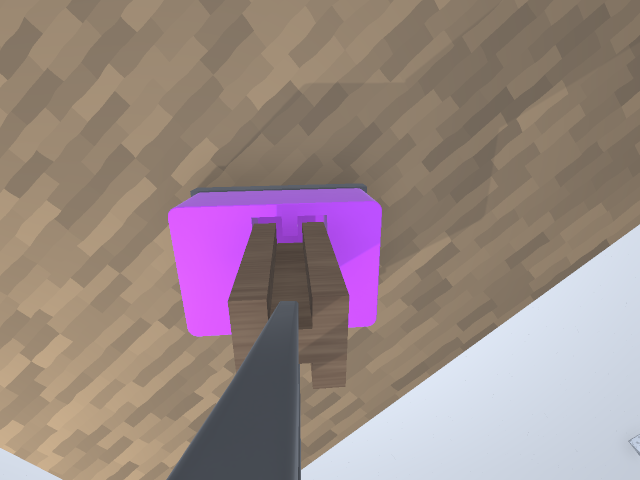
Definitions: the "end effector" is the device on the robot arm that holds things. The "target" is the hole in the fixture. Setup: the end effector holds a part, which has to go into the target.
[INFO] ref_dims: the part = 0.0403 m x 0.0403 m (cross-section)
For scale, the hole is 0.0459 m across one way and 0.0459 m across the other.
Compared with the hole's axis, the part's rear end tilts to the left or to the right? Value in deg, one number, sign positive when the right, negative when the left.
+1

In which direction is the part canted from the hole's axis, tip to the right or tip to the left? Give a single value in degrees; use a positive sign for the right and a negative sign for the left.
-1

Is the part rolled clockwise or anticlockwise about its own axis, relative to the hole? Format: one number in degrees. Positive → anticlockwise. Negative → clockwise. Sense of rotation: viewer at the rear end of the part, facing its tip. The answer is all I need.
-1

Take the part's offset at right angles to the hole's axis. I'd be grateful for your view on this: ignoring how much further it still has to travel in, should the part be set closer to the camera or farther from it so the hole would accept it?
farther

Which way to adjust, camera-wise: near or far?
Far.

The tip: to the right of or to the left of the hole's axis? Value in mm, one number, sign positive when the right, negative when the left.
-0.6

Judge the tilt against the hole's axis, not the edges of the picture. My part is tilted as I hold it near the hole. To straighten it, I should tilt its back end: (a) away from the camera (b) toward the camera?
b
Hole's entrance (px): (291, 251)
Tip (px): (290, 254)
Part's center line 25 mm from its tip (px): (290, 273)
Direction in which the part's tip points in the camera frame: [-0.10, -0.36, 0.93]
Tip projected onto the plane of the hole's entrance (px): (290, 249)
